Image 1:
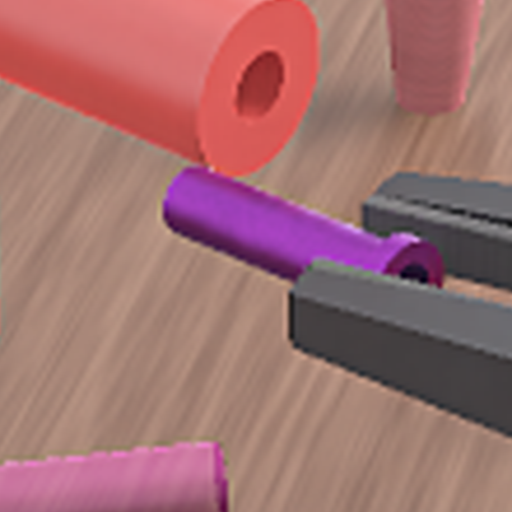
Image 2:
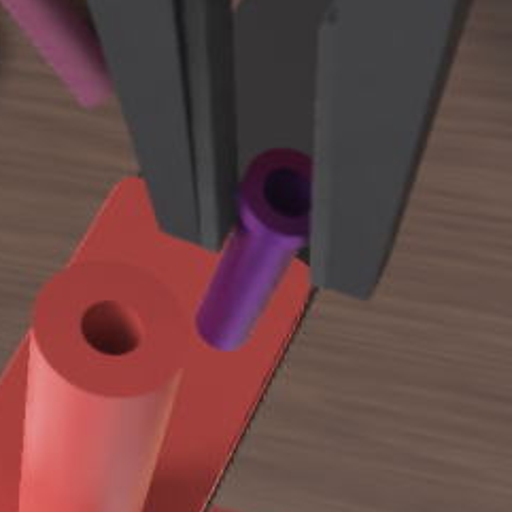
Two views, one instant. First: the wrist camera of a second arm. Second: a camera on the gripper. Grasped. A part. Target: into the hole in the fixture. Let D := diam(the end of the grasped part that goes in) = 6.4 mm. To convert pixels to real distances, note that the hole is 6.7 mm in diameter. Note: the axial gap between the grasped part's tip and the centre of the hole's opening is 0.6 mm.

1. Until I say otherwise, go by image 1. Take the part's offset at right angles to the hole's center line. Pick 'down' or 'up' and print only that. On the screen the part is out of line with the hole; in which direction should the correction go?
up
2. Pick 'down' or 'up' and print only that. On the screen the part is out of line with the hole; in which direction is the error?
down
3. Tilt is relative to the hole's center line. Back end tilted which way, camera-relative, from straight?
Toward the camera.
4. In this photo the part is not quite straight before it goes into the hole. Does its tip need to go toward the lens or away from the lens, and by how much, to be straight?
Toward the lens, 8°
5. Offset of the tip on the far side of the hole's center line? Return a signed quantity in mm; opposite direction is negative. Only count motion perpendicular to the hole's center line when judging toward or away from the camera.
-4.1
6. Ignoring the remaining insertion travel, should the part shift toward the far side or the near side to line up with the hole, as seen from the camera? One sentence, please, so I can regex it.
It should shift toward the far side.
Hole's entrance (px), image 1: (260,86)
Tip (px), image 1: (189,200)
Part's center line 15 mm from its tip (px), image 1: (313,251)
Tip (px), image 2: (223,323)
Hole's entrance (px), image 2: (111,327)
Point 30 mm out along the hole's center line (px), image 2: (147,126)
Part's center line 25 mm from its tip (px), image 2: (286,198)
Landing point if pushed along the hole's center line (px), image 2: (223,326)
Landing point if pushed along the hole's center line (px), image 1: (184,197)
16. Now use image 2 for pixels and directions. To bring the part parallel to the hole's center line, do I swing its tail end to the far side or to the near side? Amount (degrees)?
Far side, 7°
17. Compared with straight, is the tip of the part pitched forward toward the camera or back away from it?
The tip is pitched back away from the camera.
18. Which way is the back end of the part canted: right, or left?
It's canted right.
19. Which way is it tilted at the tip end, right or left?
left
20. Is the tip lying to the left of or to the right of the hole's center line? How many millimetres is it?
Right, 11.5 mm
